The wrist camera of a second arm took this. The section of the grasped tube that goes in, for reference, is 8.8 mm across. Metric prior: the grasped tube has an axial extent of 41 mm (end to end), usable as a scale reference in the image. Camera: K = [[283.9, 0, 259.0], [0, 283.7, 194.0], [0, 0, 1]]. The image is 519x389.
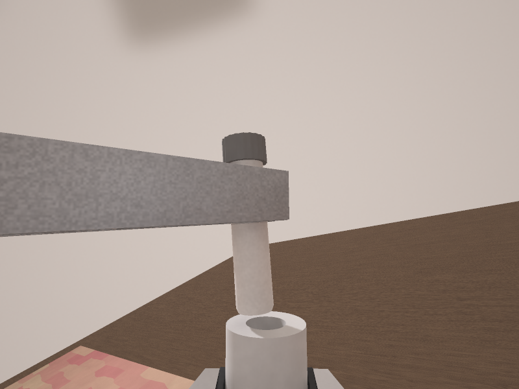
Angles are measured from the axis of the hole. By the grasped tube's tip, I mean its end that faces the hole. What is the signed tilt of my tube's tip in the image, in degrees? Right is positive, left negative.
4°
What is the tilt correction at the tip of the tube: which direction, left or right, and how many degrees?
Left, 4°
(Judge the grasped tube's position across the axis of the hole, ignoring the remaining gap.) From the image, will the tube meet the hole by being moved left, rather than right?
No
